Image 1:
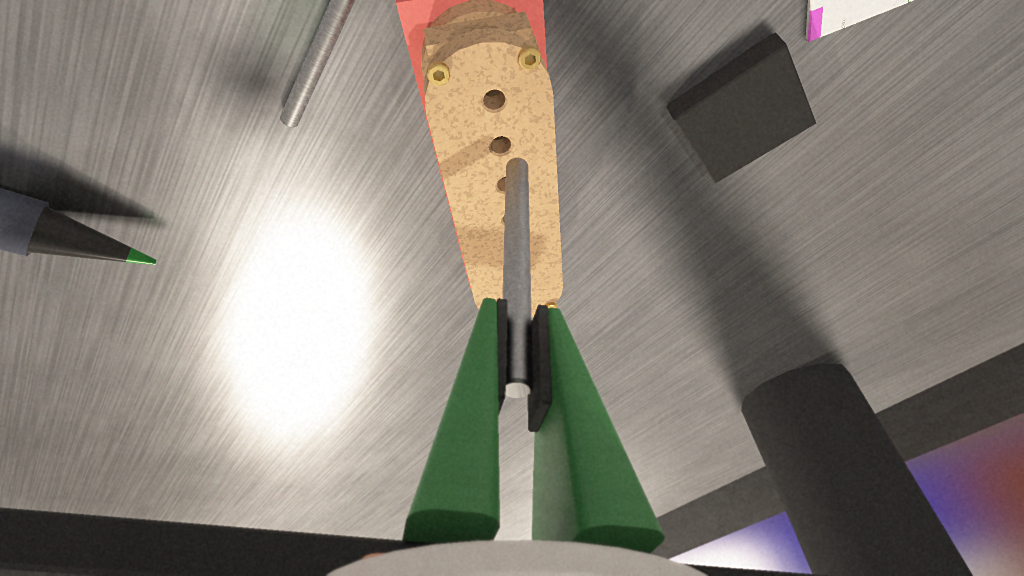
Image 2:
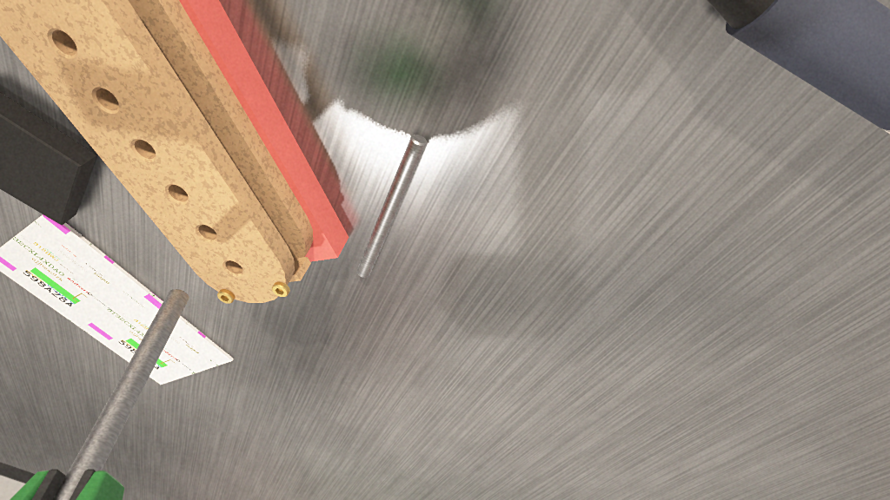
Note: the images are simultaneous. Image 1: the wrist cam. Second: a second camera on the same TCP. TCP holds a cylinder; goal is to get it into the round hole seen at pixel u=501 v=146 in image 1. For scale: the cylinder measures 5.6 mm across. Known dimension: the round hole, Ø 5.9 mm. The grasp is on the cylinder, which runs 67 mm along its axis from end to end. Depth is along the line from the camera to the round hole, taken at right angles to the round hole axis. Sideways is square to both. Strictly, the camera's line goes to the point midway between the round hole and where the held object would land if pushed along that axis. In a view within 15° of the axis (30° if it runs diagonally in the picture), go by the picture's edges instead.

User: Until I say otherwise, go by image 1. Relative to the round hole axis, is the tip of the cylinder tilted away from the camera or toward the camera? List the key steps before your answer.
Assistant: Tip at (517, 166)
50 mm back along its center line: (516, 315)
If it were straight, that would be at (557, 328)
The difference has a component of 18.2 px toward the camera
At about 2.98 px/mm, that's 18.2 / 2.98 = 6.1 mm
Its rear end leans asin(6.1 / 50) = 7° that way, so its tip points away from the camera
Answer: Away

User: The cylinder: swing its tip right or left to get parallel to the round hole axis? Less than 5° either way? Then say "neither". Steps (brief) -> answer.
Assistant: Tip at (517, 166)
50 mm back along its center line: (516, 315)
If it were straight, that would be at (557, 328)
The difference has a component of 36.0 px left
At about 5.24 px/mm, that's 36.0 / 5.24 = 6.9 mm
Its rear end leans asin(6.9 / 50) = 8° that way, so its tip points right
Answer: Left

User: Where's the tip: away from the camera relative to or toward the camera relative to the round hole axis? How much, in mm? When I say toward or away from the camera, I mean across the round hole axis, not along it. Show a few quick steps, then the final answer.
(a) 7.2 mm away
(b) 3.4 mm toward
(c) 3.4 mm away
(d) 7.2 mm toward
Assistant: Image 1: tip at (517, 166), round hole at (501, 146)
Image 2: tip at (179, 294), round hole at (206, 233)
Let g be the gap along the axis, d the offset away from image 1's camera, and s the offset to the right in image 1
s ≈ 2.9 mm
In image 1 it looks 5.6 mm out along the axis: 0.61 g + 0.8 d - 0.01 s = 5.6
In image 2 it looks 18.1 mm out along the axis: 0.79 g - 0.23 d + 0.57 s = 18.1
Solving: g = 18.7 mm, d = -7.2 mm
Answer: d
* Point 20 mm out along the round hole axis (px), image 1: (511, 193)
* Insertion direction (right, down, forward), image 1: [-0.16, -0.76, 0.63]
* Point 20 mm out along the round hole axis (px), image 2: (166, 277)
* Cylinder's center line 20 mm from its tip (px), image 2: (148, 353)
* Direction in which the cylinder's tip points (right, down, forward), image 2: [0.00, -0.69, 0.73]
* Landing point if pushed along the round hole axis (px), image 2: (214, 252)
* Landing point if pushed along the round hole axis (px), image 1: (506, 122)
